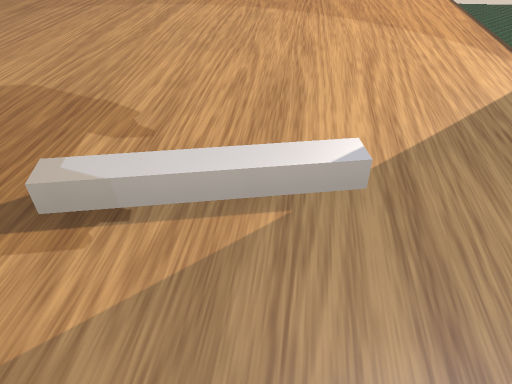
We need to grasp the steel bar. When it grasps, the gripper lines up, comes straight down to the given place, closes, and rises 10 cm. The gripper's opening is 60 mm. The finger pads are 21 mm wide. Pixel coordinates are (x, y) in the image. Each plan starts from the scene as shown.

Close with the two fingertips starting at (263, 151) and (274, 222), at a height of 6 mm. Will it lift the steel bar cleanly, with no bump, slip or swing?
Yes.

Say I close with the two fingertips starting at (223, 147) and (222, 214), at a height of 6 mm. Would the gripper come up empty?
No

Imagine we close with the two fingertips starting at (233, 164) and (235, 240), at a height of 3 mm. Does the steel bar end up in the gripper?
Yes

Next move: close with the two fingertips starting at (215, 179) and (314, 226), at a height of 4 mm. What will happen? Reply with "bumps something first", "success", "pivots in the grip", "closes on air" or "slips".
bumps something first

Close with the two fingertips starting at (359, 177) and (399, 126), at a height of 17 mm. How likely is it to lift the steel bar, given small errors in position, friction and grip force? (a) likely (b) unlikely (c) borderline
b

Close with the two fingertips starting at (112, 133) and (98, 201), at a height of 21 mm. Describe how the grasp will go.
The fingers miss it, and close on air.

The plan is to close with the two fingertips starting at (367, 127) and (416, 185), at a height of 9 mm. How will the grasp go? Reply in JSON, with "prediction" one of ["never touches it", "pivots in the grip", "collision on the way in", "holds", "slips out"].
{"prediction": "never touches it"}

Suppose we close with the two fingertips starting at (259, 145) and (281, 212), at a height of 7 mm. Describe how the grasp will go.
It's held firmly, and lifts cleanly.
